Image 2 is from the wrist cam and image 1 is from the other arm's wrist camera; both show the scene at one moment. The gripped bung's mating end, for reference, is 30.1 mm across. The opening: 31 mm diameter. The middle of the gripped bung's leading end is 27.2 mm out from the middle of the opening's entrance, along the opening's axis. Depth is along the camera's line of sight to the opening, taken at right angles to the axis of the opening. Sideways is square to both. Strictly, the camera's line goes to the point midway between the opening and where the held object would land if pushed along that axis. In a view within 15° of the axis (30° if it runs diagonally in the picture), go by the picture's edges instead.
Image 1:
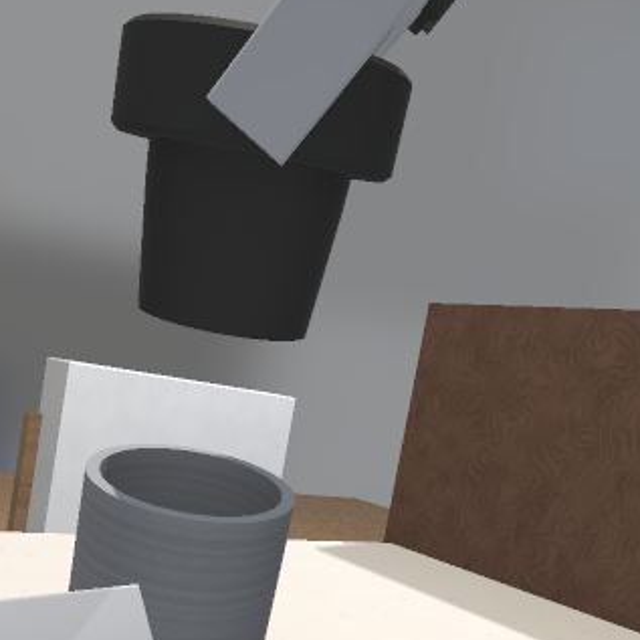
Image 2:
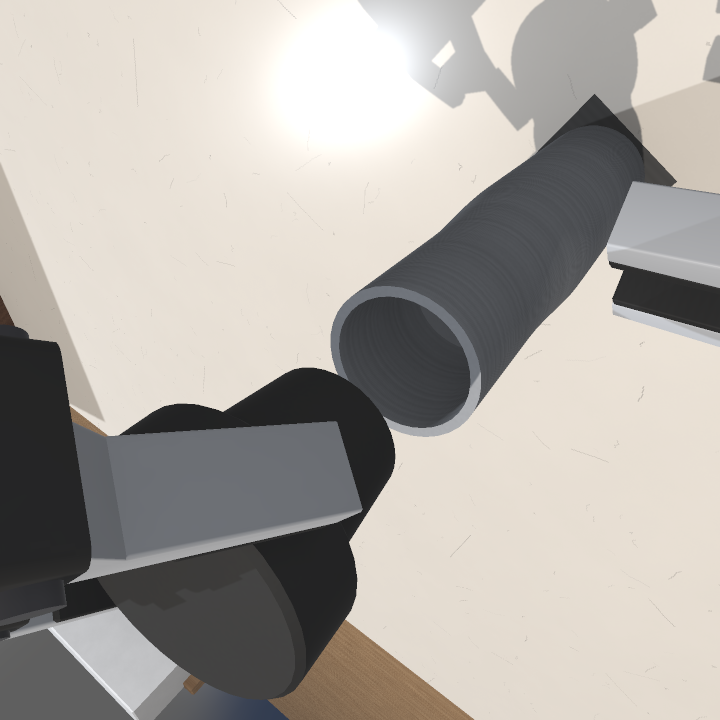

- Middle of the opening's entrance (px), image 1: (191, 479)
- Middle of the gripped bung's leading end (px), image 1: (222, 319)
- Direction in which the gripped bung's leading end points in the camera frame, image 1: [-0.18, 0.93, 0.31]
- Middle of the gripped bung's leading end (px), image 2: (329, 433)
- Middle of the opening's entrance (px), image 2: (401, 365)
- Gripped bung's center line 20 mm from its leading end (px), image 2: (260, 501)
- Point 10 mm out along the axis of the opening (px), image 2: (377, 388)
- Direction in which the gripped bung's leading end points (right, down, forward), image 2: [0.50, -0.45, 0.74]
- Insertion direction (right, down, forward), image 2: [0.51, -0.45, 0.73]
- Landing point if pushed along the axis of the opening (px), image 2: (399, 364)
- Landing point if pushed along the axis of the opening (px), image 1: (193, 479)

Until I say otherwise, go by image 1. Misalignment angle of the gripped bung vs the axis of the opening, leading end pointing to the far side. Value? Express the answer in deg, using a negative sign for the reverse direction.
1

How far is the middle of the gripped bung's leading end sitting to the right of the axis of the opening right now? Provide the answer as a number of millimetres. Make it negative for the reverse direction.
0.3
